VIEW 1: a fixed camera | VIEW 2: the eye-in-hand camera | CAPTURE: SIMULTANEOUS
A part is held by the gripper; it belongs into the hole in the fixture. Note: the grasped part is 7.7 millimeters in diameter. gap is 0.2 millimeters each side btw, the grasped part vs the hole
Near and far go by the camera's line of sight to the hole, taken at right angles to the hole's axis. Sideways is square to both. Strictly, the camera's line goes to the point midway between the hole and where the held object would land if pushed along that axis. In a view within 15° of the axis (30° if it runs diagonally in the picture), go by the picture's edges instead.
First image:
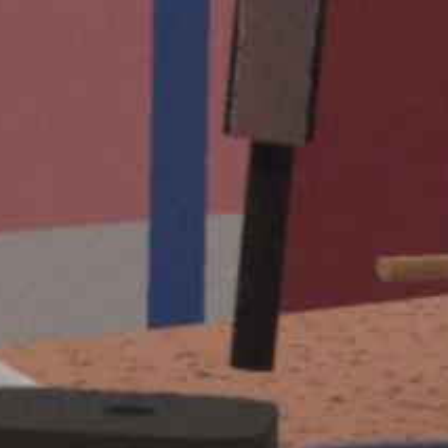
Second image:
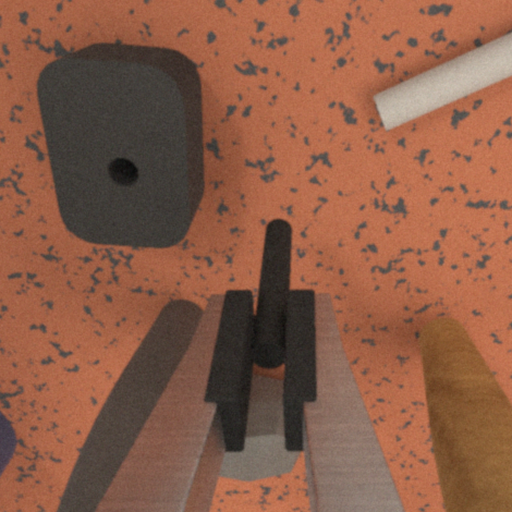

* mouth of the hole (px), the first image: [129, 410]
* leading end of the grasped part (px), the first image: [251, 367]
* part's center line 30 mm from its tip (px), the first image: [268, 191]
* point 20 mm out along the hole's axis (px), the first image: [132, 282]
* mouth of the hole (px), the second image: [123, 172]
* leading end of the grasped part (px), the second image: [278, 230]
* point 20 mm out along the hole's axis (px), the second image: [99, 201]
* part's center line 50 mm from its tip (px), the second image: [269, 348]
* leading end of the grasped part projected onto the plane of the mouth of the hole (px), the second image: [279, 229]
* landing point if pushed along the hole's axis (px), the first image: [251, 370]
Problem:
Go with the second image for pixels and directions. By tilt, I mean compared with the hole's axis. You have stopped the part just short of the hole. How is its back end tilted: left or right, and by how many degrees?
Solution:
Right, 2°
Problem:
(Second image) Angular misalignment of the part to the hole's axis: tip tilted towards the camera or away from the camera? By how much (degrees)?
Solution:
towards, 4°
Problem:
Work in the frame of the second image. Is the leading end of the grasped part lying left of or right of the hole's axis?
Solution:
right
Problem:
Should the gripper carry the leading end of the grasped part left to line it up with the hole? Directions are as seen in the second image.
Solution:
yes
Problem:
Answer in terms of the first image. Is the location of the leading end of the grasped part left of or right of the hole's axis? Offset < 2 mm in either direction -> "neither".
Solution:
right
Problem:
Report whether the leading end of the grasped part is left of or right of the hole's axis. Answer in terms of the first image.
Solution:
right
